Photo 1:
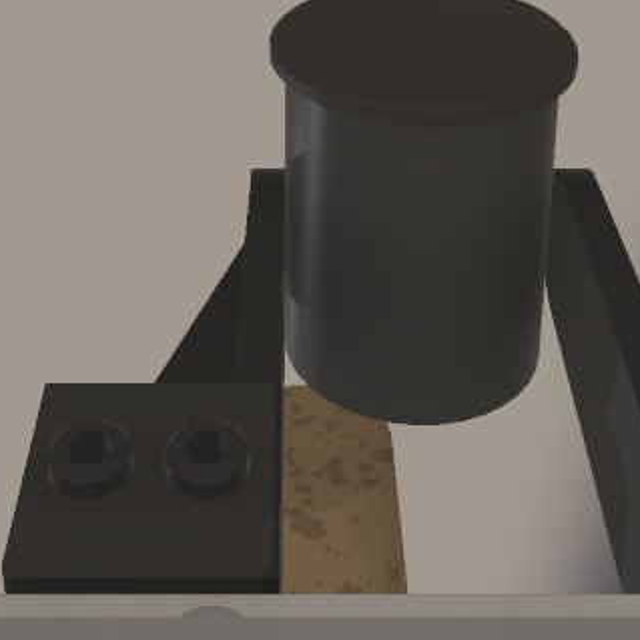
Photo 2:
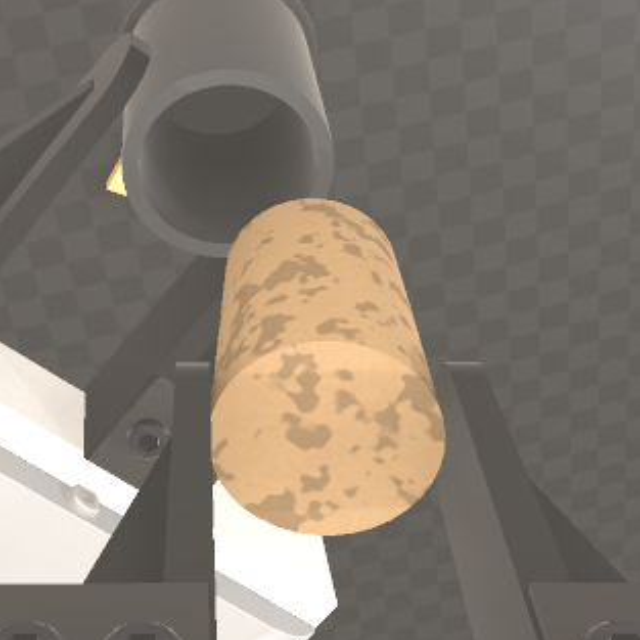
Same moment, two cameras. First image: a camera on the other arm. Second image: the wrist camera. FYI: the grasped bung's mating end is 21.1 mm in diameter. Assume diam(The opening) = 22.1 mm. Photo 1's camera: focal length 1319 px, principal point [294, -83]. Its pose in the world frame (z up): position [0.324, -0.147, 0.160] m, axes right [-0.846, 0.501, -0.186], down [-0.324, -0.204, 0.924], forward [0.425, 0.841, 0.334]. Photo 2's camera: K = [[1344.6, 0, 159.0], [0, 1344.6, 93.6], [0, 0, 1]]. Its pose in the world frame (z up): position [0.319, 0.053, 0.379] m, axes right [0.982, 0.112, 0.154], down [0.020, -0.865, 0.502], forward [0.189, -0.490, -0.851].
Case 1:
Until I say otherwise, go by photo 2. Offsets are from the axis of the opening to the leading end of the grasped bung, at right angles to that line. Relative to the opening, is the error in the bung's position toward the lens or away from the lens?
Away from the lens
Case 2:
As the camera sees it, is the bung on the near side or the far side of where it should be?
the far side
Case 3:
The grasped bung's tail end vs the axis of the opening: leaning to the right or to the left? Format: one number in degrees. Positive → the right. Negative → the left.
-3
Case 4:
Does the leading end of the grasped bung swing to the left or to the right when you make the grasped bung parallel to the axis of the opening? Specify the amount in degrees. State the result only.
left, 3°
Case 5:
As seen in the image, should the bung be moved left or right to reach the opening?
Left
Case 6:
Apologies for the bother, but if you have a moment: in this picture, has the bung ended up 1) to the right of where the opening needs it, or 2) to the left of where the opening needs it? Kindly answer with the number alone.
1
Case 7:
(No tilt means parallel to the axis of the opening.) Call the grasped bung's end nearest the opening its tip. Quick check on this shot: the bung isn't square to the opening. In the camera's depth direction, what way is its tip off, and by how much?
Away from the camera, 3°
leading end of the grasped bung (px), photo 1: [300, 445]
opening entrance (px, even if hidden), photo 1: [411, 338]
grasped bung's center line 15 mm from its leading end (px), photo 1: [308, 555]
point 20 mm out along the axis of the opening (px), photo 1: [405, 491]
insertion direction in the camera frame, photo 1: [0.00, -0.94, -0.33]
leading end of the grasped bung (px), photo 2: [311, 274]
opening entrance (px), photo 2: [228, 166]
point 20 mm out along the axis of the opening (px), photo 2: [236, 251]
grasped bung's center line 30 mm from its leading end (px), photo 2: [325, 433]
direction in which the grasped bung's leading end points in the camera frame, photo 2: [0.06, -0.38, 0.92]
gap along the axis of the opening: 13.7 mm
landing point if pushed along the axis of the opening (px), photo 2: [299, 215]
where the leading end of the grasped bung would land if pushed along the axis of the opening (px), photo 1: [300, 338]
